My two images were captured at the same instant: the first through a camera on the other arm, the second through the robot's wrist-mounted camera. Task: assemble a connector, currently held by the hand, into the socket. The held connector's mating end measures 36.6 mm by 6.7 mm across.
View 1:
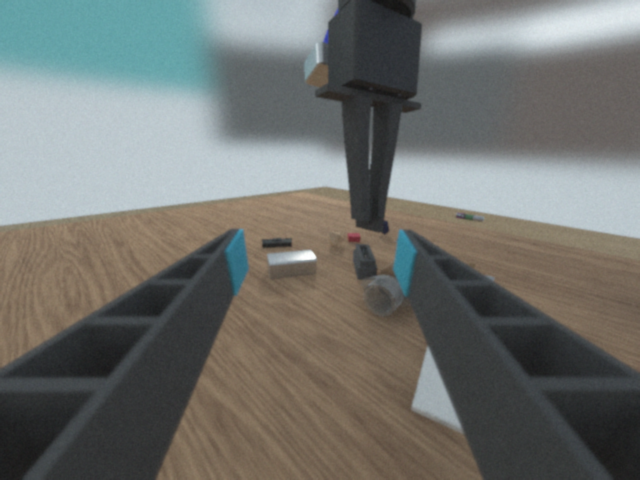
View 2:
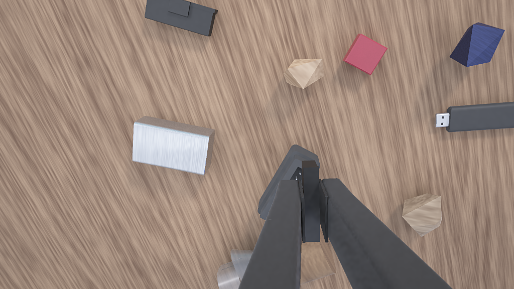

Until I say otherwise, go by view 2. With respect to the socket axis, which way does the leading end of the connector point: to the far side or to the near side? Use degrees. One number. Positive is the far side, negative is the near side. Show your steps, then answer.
If it were straight, the connector would be seen about 28° from end-on
It's seen about 22° from end-on
Its tail end leans 28 - 22 = 6° to the near side, so its leading end points to the far side
Final answer: 6
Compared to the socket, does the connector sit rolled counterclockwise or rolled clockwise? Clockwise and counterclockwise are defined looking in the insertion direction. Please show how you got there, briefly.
Across its leading end, its midline runs from (302, 194) to (315, 193)
Matched to the socket, that would run from (303, 191) to (314, 197)
So it's rolled about 31° counterclockwise
Final answer: counterclockwise
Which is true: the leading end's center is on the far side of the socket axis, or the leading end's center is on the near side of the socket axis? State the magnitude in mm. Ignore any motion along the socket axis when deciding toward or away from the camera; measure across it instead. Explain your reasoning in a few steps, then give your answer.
View 2: leading end at (308, 194), socket at (287, 194)
View 1: leading end at (368, 229), socket at (365, 251)
Let g be the gap along the axis, d the offset away from view 2's camera, and s the offset to the right in view 2
s ≈ 11.7 mm
In view 2 it looks -0.5 mm out along the axis: 0.47 g + 0.88 d - 0.06 s = -0.5
In view 1 it looks 23.7 mm out along the axis: 0.93 g - 0.28 d + 0.25 s = 23.7
Solving: g = 19.3 mm, d = -10.1 mm
Final answer: near side, 10.1 mm
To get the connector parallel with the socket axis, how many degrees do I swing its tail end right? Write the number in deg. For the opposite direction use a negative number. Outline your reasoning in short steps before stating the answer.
Leading end at (308, 194)
10 mm back along its center line: (310, 201)
If it were straight, that would be at (310, 203)
The difference has a component of 0.9 px right
At about 2.06 px/mm, that's 0.9 / 2.06 = 0.4 mm
Its tail end leans asin(0.4 / 10) = 2° that way, so its leading end points left
Final answer: -2
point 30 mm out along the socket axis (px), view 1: (367, 223)
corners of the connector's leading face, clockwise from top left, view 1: (355, 227), (360, 226), (383, 232), (378, 232)
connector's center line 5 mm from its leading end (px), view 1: (368, 224)
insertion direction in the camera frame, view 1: [-0.02, 0.94, 0.34]
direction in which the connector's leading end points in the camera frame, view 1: [0.00, 0.97, 0.23]
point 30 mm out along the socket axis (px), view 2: (287, 222)
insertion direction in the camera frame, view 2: [0.10, -0.33, 0.94]
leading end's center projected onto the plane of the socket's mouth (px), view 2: (306, 178)
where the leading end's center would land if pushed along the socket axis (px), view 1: (367, 246)
